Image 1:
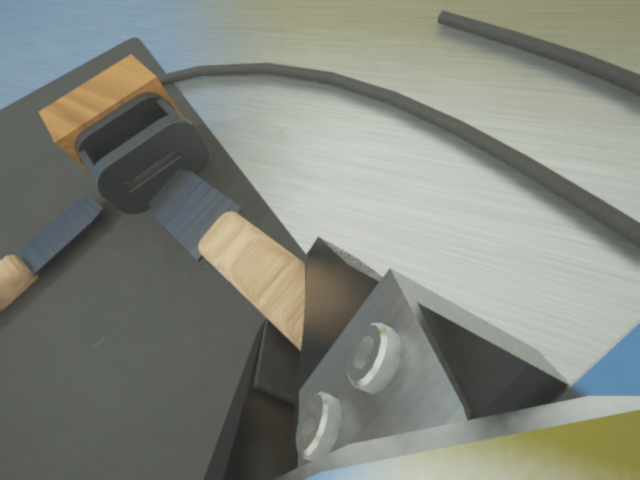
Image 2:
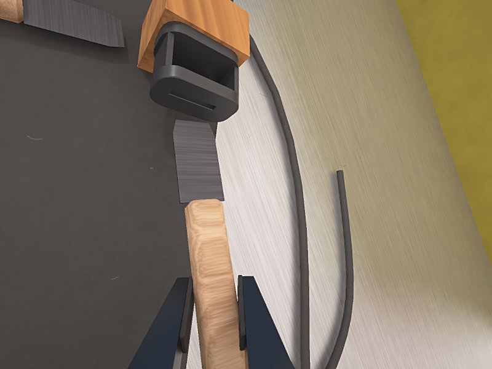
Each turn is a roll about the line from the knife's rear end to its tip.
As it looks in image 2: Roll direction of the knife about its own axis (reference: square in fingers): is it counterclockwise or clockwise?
Clockwise
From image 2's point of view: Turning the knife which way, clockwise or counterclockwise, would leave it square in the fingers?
Counterclockwise
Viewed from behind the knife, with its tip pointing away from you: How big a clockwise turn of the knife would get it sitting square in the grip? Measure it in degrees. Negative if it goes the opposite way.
-24
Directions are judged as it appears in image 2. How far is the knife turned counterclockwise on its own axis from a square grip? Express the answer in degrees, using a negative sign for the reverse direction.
-24
